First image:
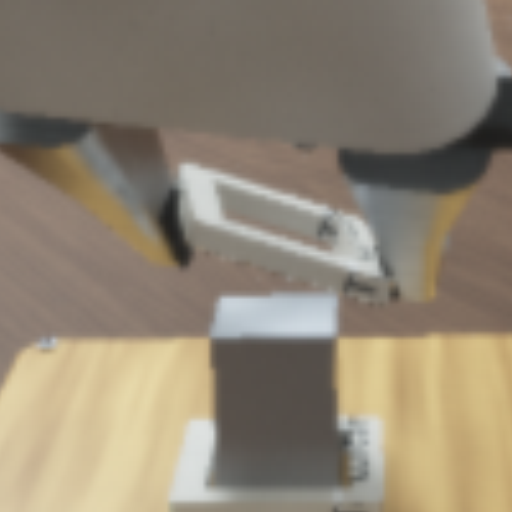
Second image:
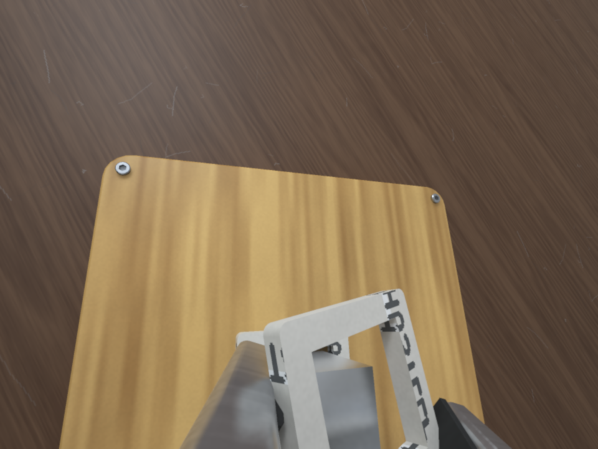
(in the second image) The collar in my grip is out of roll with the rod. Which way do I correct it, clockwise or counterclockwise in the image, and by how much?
Clockwise, by 10°.

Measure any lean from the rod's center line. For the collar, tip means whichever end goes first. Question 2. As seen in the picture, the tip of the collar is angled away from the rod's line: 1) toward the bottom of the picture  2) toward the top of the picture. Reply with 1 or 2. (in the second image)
1

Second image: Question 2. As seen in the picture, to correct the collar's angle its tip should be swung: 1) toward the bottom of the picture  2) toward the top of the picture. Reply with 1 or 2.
2

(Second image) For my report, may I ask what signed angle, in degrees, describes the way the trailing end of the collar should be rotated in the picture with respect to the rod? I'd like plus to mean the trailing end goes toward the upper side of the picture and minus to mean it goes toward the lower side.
-3°

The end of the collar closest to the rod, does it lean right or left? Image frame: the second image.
It leans left.

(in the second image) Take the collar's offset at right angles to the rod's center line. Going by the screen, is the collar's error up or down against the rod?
The error is up on the screen.

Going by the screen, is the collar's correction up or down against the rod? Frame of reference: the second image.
The correction is down on the screen.

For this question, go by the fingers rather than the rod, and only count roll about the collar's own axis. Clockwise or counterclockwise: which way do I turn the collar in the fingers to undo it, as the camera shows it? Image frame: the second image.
clockwise

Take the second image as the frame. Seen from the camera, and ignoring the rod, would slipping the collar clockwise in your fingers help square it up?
Yes

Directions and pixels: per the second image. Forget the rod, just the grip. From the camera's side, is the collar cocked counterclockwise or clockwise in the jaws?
counterclockwise
